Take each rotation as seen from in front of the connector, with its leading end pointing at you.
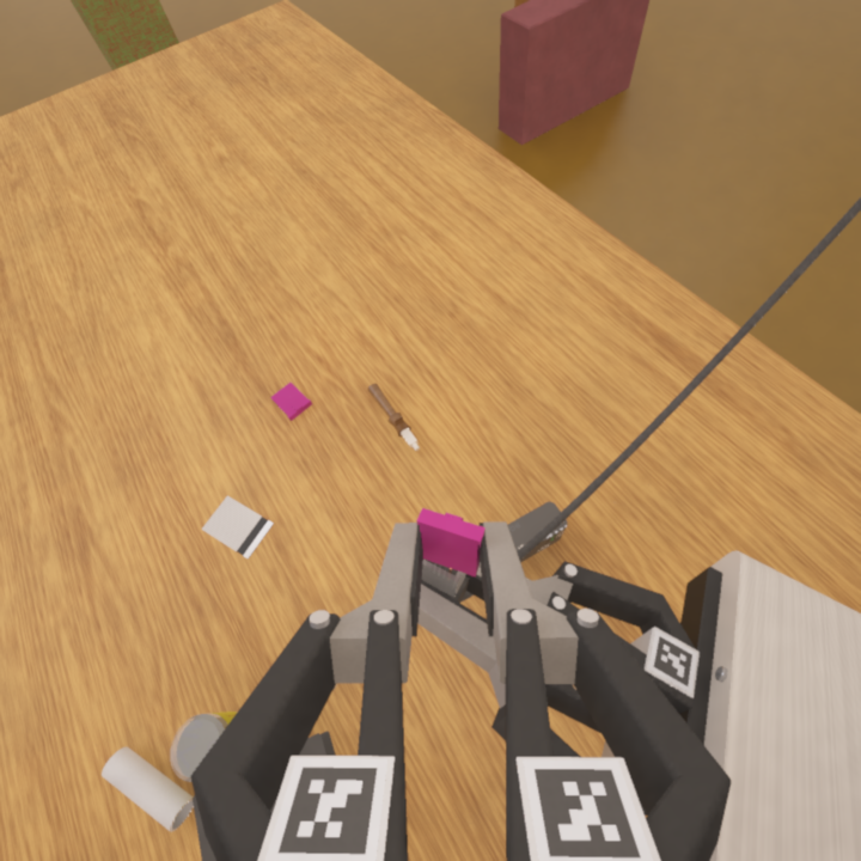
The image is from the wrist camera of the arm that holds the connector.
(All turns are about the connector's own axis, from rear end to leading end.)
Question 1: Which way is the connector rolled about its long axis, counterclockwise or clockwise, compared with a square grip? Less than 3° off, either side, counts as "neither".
Counterclockwise
